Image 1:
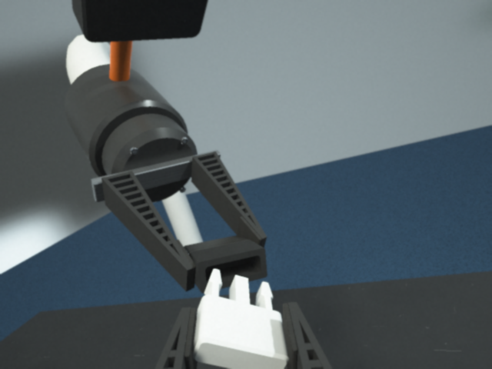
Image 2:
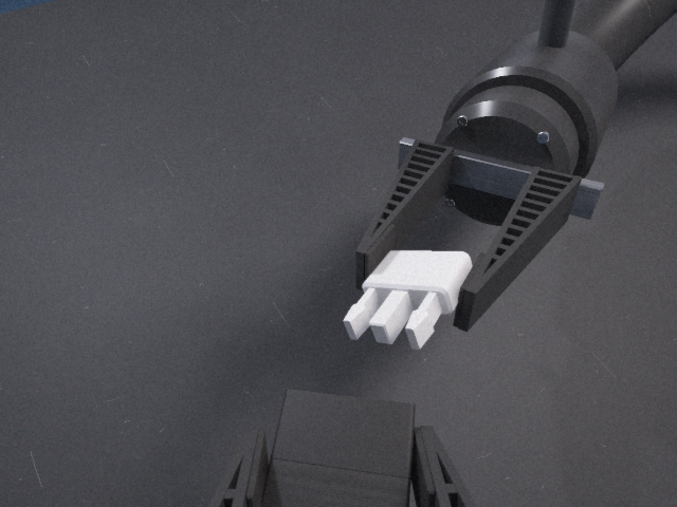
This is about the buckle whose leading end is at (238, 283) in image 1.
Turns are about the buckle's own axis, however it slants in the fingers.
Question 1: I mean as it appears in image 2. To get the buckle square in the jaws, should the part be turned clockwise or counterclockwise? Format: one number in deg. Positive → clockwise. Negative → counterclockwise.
21
